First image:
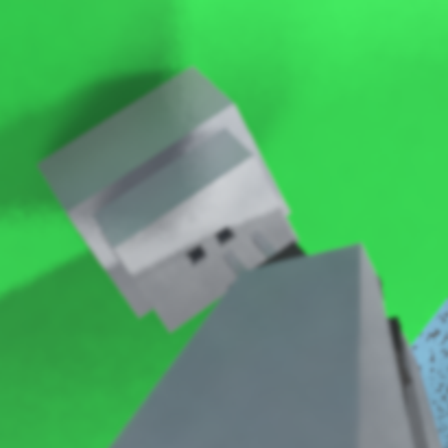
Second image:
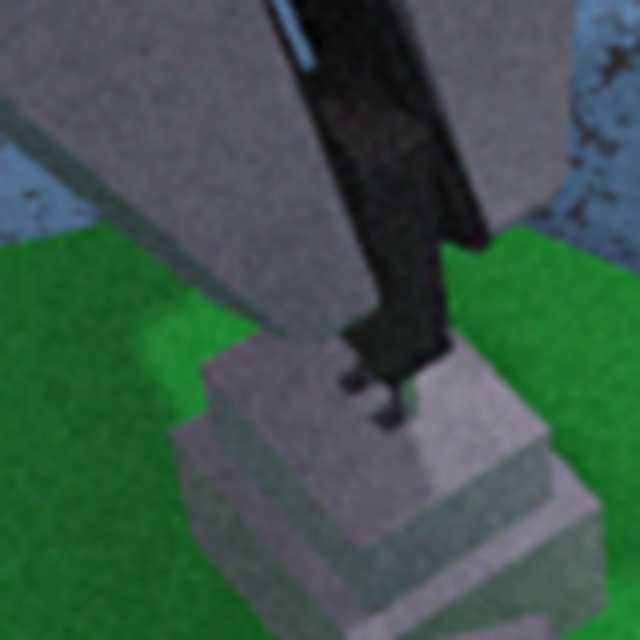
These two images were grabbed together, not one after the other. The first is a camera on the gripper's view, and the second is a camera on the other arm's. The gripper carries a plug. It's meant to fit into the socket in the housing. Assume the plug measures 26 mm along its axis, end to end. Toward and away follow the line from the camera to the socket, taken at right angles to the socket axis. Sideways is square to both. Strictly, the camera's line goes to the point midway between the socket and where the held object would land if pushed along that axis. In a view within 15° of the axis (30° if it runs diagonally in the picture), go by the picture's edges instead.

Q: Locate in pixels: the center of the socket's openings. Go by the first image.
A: (211, 245)

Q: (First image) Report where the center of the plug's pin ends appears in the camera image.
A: (241, 245)

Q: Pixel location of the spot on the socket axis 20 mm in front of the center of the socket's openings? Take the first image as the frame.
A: (299, 353)

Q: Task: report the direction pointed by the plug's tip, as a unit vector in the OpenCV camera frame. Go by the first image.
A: [-0.50, -0.36, 0.79]

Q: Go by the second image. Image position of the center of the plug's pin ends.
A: (390, 396)

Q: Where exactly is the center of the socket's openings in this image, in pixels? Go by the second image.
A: (372, 397)

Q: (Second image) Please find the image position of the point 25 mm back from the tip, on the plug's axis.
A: (352, 118)

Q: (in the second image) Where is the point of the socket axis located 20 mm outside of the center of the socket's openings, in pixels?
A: (341, 183)

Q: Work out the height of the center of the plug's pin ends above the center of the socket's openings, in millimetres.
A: 2.7 mm

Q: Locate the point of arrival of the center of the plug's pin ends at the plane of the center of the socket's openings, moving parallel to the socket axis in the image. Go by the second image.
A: (394, 423)

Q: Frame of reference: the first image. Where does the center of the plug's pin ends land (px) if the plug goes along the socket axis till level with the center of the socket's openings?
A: (230, 232)
